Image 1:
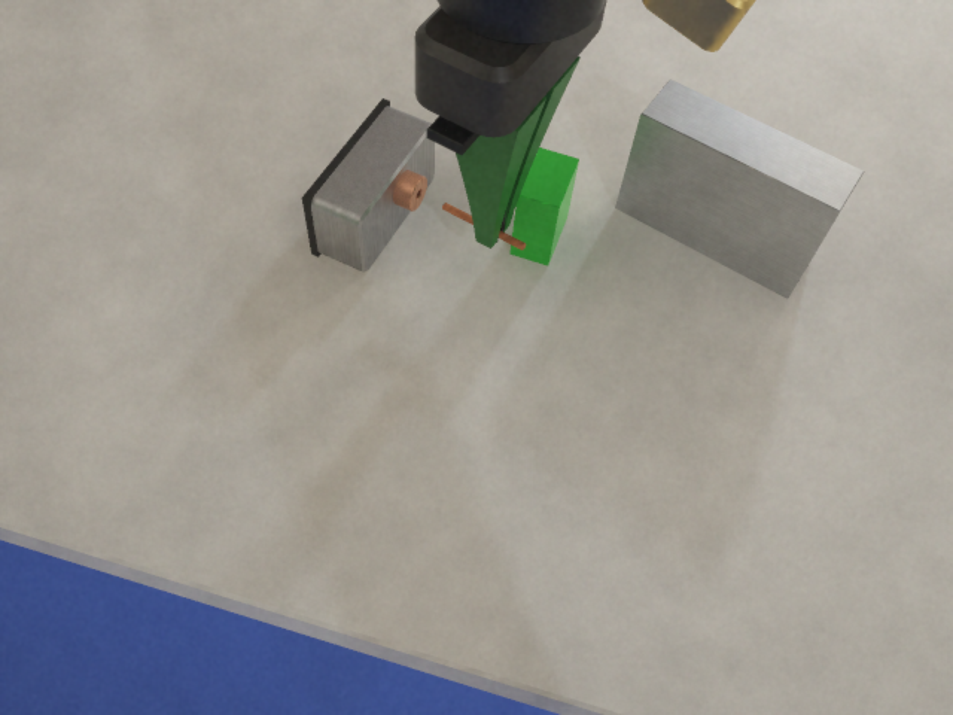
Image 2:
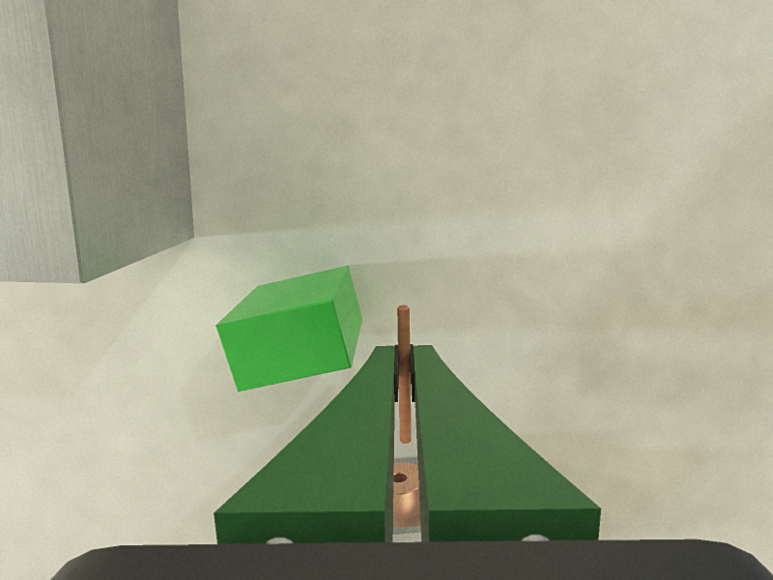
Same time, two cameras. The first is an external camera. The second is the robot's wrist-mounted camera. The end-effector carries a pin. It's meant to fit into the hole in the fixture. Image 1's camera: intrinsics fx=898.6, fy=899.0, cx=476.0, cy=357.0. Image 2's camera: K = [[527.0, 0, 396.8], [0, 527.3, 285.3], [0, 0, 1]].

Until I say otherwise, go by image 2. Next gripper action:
Tilt the pin's back end 5° left, pivoting on its tip. Shift the pin 3.8 mm left and 4.8 mm to the far side. Then push it straight in.
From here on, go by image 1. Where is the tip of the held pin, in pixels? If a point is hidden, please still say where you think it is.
x=443, y=205
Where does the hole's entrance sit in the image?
x=419, y=194
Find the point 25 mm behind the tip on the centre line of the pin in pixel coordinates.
x=483, y=225
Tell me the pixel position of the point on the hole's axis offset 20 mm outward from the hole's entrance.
x=451, y=208
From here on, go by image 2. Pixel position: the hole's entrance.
x=399, y=477
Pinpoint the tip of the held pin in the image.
x=405, y=441
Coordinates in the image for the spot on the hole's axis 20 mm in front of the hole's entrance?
x=393, y=429
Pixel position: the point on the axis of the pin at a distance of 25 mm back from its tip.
x=404, y=377
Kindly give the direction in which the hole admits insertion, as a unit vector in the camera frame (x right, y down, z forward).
[0.11, 0.96, 0.24]
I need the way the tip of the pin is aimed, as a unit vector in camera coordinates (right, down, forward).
[0.02, 0.97, 0.24]
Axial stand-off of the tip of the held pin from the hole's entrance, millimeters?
17.2 mm
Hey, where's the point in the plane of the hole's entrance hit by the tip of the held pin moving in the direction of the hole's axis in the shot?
x=410, y=483
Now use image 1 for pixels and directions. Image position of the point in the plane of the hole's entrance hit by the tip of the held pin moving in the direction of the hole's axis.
x=415, y=193
